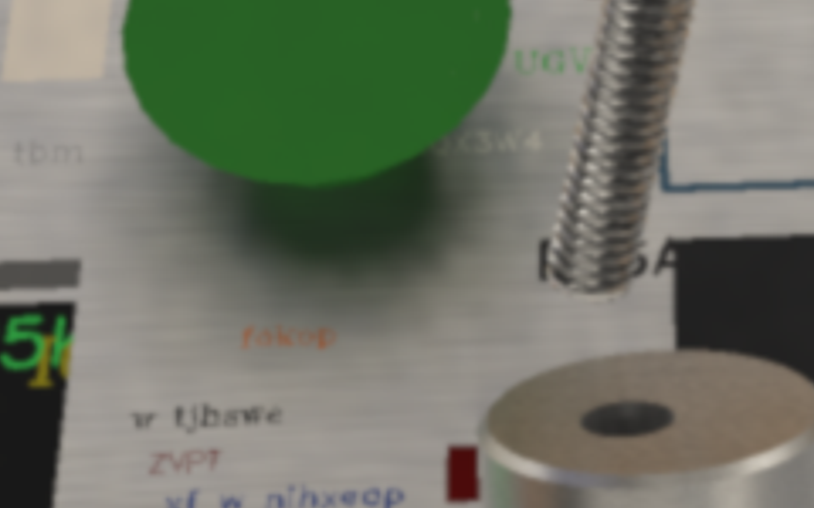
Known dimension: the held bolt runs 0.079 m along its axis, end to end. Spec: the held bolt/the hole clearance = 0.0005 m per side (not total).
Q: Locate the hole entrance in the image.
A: x=627, y=419

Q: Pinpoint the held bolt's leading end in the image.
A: x=588, y=280

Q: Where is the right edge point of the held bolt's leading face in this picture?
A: x=630, y=285

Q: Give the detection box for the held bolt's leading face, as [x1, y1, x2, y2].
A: [546, 256, 630, 304]

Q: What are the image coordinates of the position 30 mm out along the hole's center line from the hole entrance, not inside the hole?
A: x=619, y=208

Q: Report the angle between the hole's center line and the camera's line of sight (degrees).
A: 68.5

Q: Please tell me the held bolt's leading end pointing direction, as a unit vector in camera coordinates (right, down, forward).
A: [-0.23, 0.90, 0.36]

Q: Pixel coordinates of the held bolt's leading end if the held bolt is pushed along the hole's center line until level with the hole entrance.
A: x=594, y=432

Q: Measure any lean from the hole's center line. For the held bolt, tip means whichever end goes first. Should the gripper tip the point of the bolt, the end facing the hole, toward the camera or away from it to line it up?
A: Toward the camera

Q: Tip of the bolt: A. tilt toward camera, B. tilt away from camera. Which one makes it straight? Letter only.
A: A

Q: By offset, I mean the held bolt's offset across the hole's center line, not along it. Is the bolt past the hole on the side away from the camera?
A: No

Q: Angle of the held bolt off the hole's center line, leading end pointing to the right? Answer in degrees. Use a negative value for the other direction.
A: -12.7
